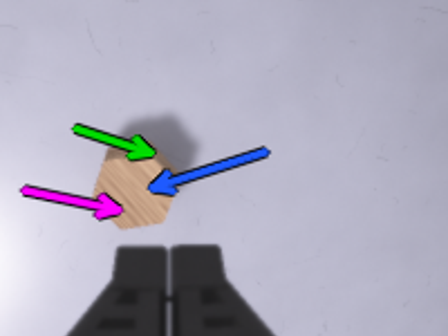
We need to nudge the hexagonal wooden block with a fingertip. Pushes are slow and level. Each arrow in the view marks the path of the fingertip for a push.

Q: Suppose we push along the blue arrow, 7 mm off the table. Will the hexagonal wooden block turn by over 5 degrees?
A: Yes
